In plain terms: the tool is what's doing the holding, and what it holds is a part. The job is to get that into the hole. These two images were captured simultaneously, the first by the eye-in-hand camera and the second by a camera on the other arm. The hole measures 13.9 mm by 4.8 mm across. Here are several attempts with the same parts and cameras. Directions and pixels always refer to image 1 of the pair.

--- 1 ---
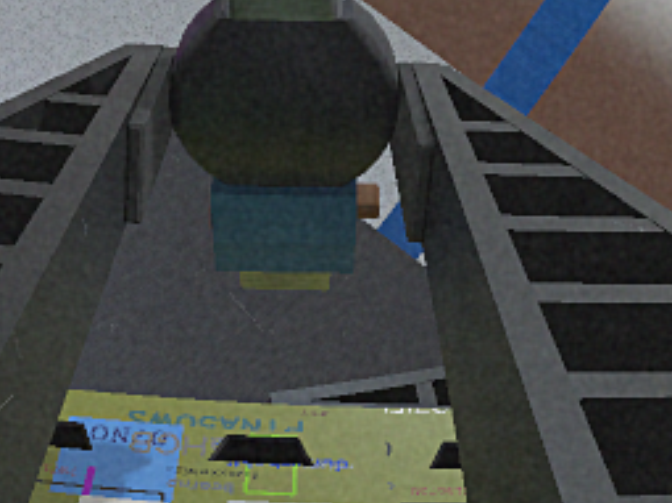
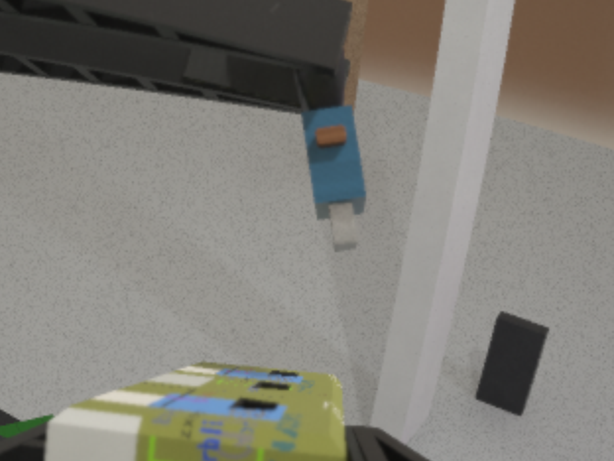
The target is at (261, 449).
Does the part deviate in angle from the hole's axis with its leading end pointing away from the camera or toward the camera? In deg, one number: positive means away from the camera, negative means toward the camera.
13
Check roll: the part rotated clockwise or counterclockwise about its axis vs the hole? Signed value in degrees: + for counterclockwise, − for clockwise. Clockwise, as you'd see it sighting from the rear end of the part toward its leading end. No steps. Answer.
0
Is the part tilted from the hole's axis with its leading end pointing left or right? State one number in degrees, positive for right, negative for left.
2
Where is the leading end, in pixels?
(285, 279)
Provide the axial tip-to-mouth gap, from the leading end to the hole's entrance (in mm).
25

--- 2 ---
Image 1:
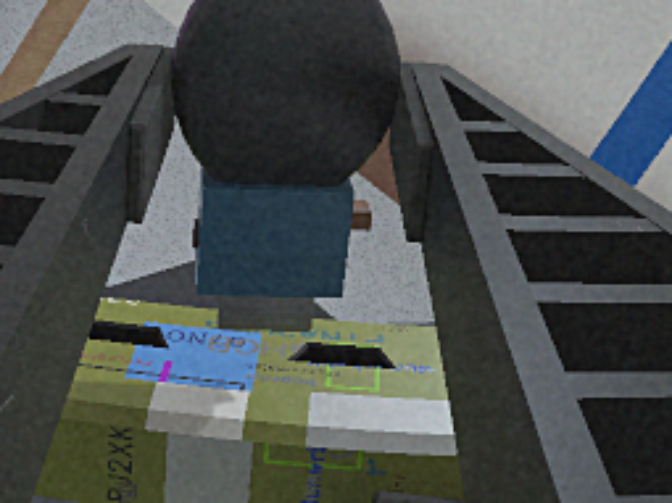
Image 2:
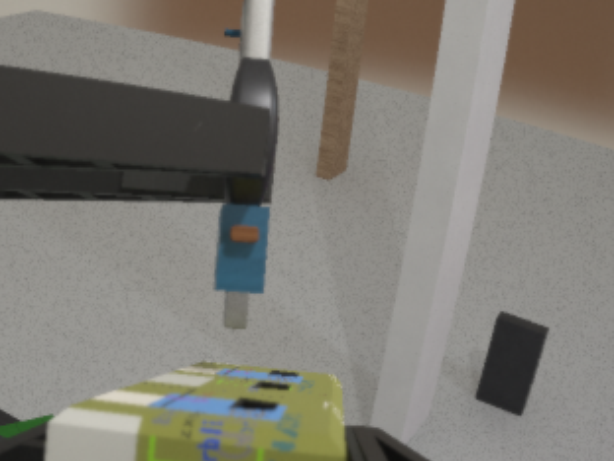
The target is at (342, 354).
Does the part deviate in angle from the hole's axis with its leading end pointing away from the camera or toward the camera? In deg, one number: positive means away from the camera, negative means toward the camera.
1
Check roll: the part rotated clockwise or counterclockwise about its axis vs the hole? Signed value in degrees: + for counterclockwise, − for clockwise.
9
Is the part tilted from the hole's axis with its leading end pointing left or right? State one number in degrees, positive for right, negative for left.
-1
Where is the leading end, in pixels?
(262, 323)
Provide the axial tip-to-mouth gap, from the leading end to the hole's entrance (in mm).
9

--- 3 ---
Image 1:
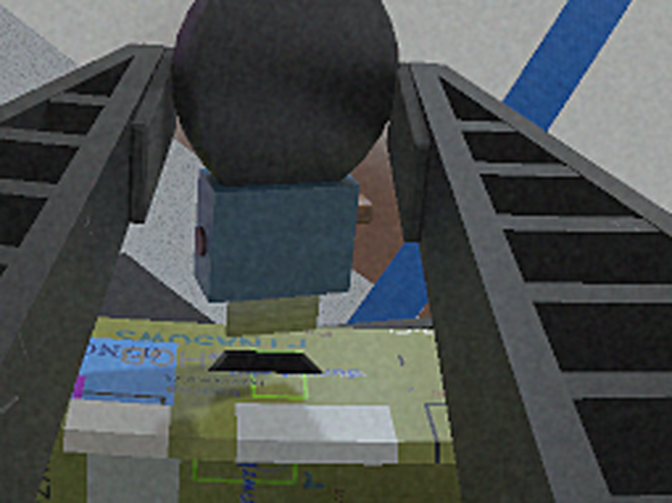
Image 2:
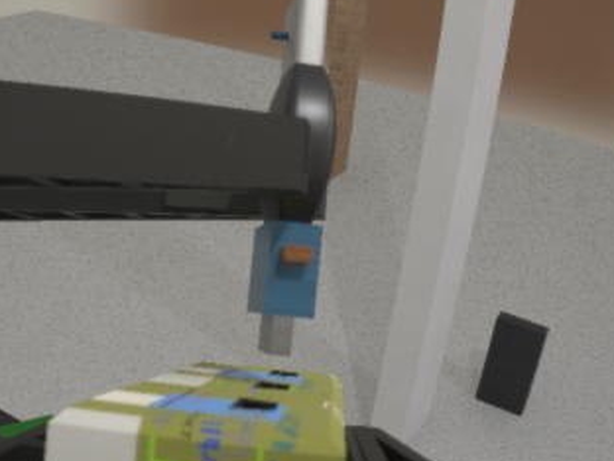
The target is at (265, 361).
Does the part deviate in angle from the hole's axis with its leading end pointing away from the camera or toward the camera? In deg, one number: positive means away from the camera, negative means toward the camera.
0
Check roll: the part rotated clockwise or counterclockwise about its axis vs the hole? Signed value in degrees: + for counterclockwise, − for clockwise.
14
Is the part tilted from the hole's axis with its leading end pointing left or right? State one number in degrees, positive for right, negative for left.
0
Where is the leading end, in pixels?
(267, 327)
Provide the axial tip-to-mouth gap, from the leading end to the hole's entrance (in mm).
6

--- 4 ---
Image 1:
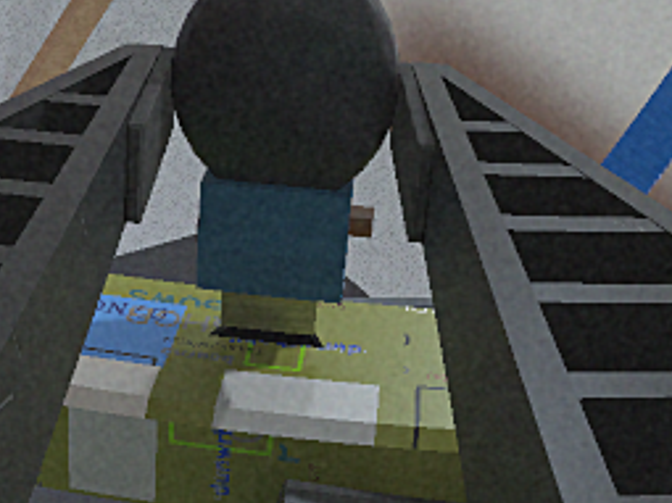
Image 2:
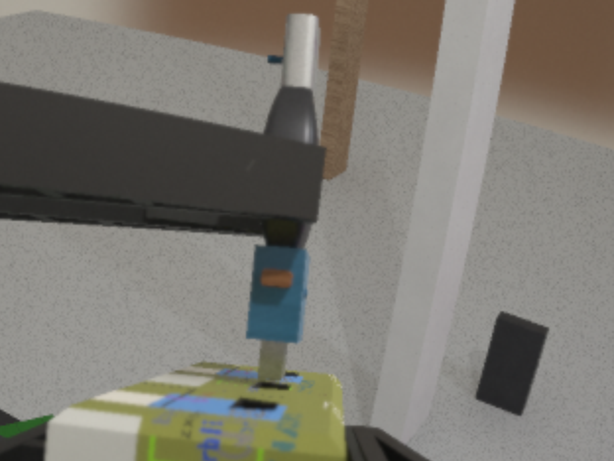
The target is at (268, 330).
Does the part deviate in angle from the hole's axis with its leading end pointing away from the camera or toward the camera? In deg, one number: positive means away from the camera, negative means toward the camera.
0
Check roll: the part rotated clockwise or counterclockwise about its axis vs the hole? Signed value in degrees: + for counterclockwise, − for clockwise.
0
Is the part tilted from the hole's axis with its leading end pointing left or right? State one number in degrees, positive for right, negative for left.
0
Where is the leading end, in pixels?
(268, 323)
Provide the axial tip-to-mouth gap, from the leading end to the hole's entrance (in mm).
1

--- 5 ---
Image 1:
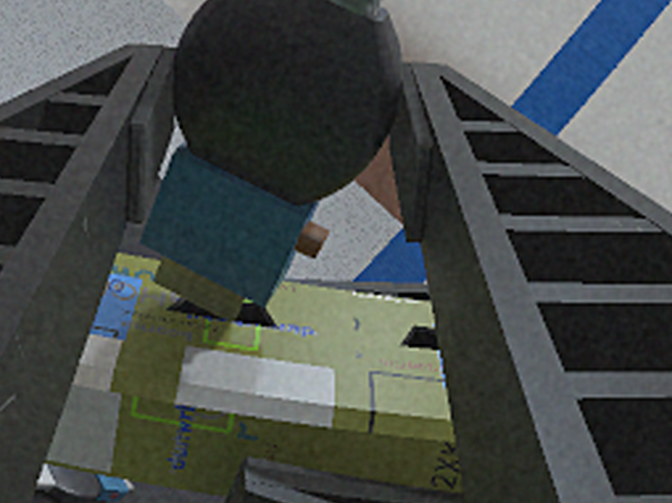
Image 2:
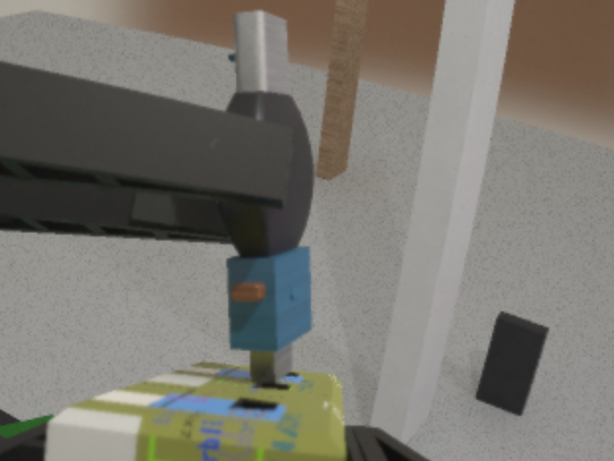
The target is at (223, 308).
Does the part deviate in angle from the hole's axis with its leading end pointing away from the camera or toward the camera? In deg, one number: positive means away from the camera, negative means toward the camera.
6
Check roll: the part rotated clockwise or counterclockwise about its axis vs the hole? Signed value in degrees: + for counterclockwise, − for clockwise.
-15
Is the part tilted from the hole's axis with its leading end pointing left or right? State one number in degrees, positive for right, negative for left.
-11
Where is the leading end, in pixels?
(197, 296)
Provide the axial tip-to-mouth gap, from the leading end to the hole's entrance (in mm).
1
